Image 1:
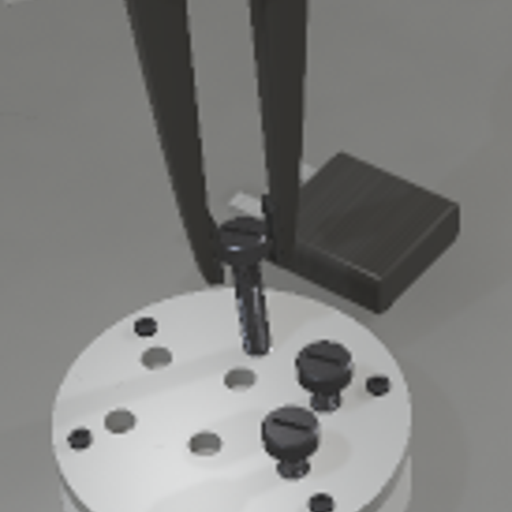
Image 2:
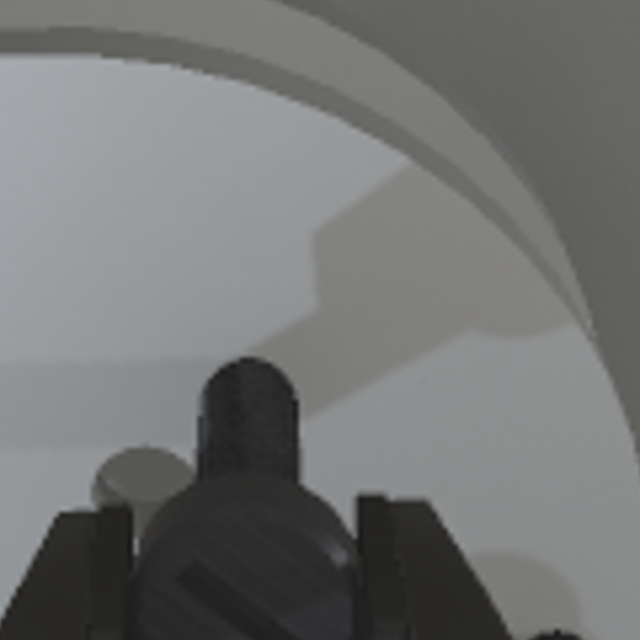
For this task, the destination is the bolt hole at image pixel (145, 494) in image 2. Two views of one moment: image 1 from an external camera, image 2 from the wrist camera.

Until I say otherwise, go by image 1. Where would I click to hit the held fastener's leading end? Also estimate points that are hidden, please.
[258, 348]
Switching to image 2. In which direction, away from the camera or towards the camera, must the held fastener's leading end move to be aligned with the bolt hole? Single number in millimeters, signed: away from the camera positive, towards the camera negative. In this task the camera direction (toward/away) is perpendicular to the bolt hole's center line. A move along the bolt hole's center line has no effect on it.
8.8
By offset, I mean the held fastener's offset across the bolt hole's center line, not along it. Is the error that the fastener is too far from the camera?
No
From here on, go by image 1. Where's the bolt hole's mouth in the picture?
[240, 379]
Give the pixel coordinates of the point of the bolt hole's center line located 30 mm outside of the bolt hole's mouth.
[233, 302]
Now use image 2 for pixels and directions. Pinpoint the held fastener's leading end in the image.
[248, 403]
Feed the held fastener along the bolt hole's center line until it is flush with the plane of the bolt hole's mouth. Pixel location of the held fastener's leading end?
[248, 399]
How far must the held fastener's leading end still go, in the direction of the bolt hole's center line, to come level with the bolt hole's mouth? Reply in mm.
0.6 mm
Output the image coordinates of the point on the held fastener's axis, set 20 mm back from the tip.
[247, 495]
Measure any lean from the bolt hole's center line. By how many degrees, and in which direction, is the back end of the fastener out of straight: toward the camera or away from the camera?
7°, toward the camera
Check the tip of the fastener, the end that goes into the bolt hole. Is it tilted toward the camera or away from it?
Away from it
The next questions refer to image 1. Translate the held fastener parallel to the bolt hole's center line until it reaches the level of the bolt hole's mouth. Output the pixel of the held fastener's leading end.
[258, 350]
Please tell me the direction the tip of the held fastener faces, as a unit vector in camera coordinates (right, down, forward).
[0.14, 0.81, 0.57]
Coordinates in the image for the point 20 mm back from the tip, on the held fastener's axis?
[249, 292]
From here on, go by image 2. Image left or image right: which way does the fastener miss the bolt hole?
Image right
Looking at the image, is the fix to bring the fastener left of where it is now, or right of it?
The fix is to bring it left.
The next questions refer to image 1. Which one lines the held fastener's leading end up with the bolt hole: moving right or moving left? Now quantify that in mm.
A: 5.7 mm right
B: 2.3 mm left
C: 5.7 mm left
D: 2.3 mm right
C
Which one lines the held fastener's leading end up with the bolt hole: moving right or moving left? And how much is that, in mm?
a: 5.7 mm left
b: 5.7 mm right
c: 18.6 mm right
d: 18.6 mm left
a
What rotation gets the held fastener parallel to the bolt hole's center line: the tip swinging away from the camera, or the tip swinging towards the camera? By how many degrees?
7° away
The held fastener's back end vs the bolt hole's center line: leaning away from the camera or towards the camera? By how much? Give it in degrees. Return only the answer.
7° away
